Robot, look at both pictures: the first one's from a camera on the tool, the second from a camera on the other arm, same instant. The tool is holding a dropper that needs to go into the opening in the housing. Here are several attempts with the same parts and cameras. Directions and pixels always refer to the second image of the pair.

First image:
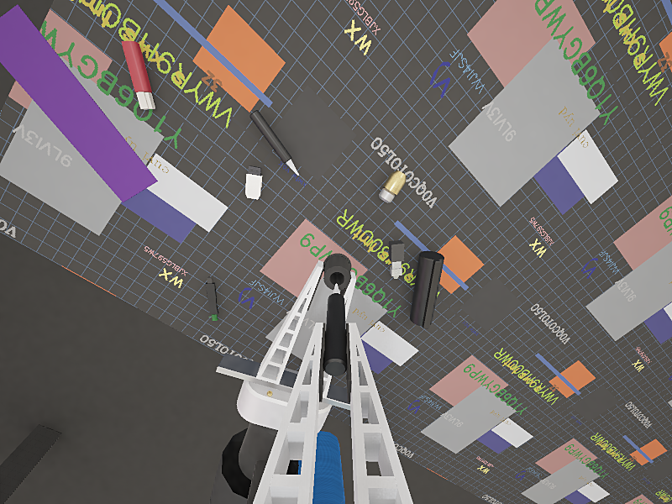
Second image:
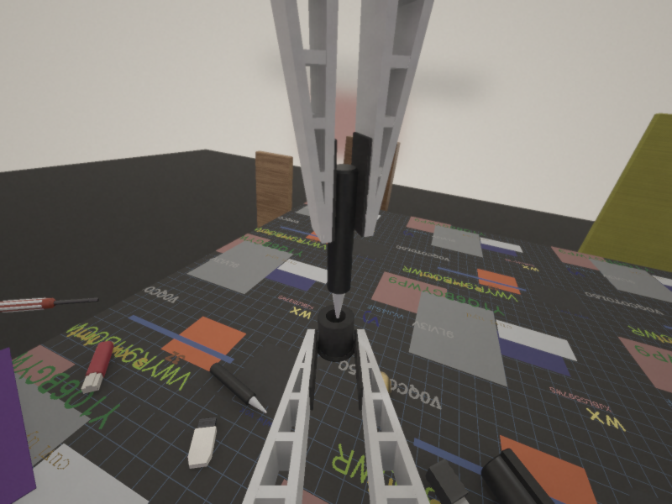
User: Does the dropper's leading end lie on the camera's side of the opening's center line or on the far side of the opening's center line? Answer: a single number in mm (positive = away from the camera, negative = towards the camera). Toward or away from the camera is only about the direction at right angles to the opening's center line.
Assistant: -3.7
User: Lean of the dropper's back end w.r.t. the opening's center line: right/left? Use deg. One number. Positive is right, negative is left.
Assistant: 1

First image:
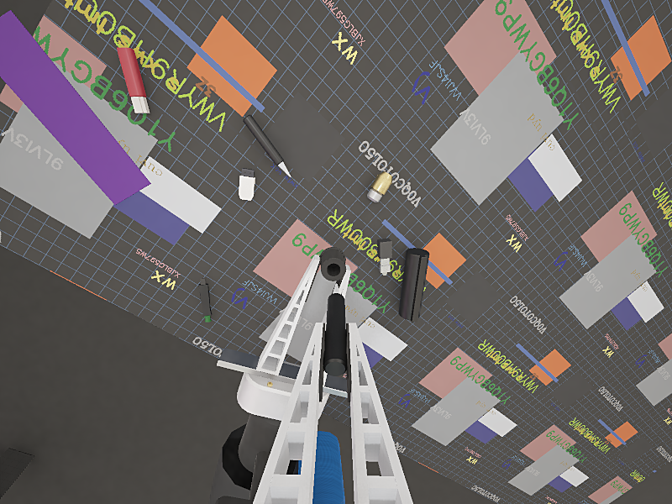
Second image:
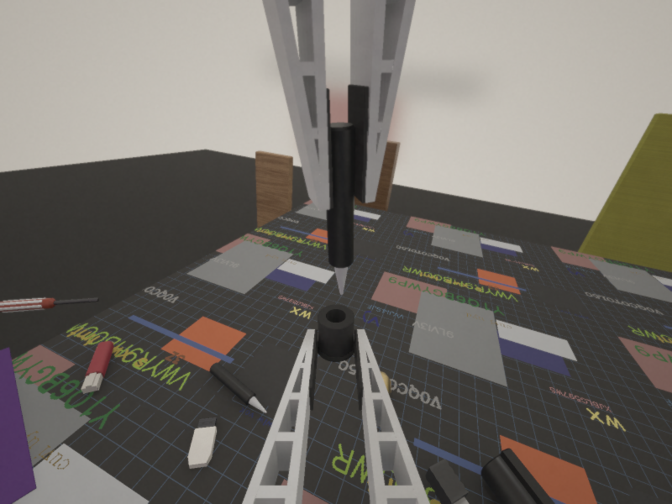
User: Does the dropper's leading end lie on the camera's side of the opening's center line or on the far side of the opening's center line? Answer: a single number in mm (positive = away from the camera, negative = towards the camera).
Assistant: -3.5
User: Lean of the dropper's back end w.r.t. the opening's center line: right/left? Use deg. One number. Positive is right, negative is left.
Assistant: -1

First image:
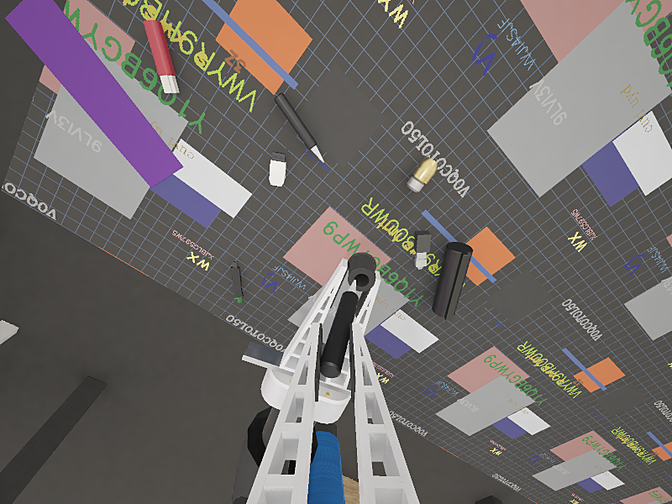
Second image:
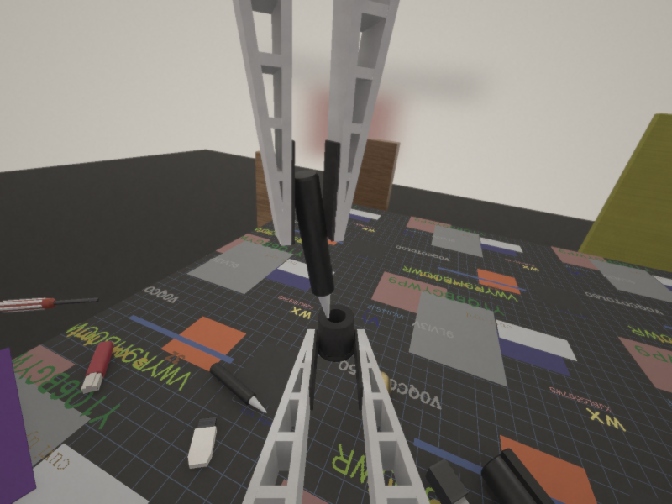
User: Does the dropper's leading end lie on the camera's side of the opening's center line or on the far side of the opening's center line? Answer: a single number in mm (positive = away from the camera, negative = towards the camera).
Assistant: -1.7
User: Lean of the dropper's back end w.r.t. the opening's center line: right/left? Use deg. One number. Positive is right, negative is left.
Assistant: -6
